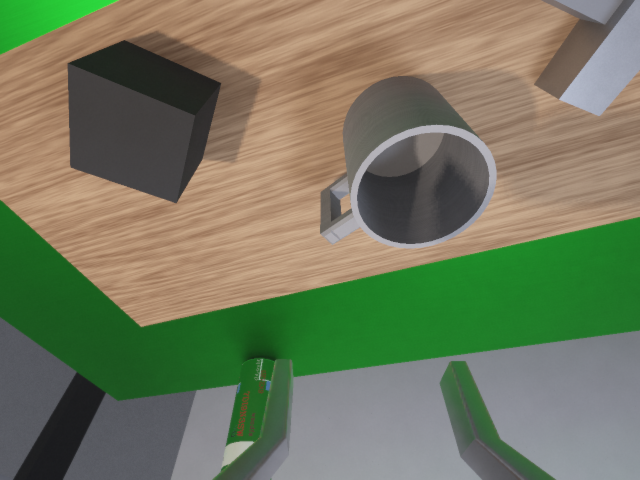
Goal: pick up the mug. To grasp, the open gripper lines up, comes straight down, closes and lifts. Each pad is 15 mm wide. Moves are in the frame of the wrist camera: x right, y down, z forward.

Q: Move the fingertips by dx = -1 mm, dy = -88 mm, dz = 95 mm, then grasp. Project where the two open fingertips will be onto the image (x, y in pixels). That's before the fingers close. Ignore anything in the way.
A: (303, 169) and (386, 170)

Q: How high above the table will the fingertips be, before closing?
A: 46 mm

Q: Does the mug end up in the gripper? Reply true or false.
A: true
